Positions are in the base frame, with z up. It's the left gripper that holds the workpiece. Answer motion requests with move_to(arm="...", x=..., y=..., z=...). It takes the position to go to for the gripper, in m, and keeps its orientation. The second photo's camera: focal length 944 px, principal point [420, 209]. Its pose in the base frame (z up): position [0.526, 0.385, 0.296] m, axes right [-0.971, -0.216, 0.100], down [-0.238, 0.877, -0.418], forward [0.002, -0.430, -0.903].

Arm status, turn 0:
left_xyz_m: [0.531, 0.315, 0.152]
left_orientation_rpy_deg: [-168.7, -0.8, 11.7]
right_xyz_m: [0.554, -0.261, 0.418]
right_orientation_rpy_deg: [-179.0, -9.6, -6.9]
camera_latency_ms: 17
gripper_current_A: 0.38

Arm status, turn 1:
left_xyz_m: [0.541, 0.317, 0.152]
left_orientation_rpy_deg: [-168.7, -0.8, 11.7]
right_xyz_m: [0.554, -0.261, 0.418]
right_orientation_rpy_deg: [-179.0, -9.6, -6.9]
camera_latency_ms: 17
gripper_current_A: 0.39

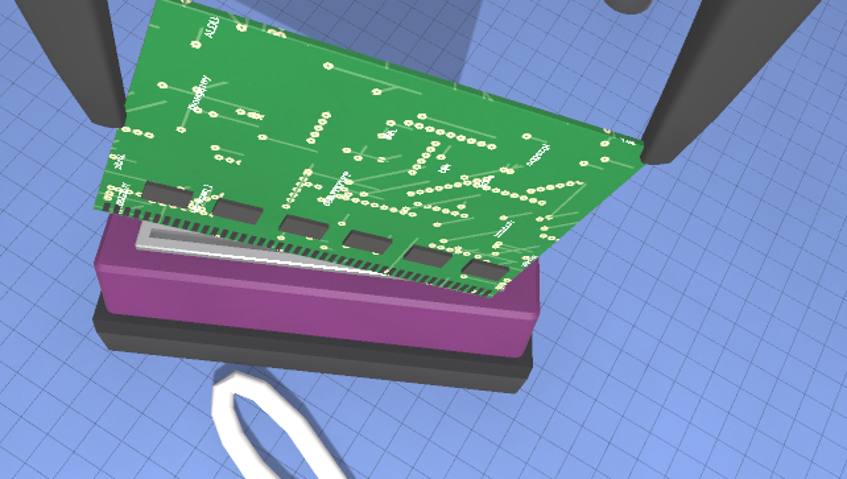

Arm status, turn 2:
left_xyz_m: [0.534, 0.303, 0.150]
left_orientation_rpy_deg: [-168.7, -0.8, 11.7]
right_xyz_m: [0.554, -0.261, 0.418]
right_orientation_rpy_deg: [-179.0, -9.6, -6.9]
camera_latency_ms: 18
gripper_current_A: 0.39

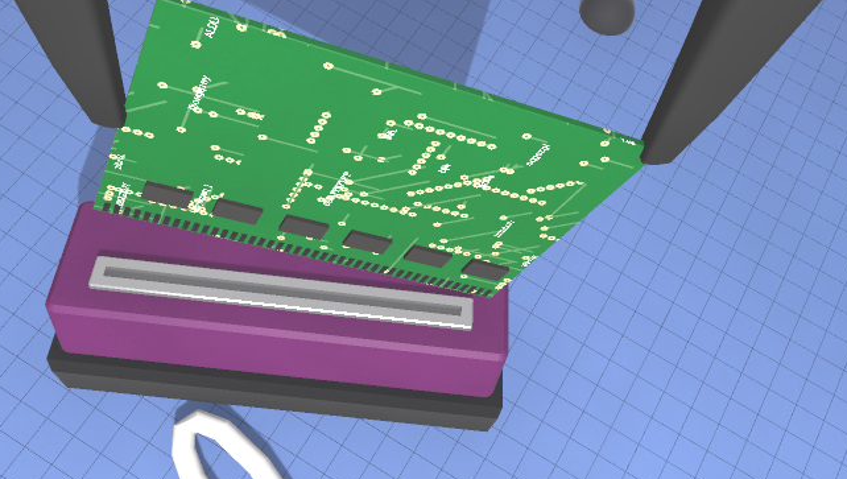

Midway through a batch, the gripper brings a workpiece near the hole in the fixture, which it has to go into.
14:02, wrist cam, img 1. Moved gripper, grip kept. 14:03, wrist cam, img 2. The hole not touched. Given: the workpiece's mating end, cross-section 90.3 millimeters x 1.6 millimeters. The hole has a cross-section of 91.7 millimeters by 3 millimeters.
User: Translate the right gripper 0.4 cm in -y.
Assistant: move_to(arm="right", x=0.554, y=-0.265, z=0.418)
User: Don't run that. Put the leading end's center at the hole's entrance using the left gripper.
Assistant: move_to(arm="left", x=0.541, y=0.299, z=0.111)
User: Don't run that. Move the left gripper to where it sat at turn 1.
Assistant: move_to(arm="left", x=0.541, y=0.317, z=0.152)
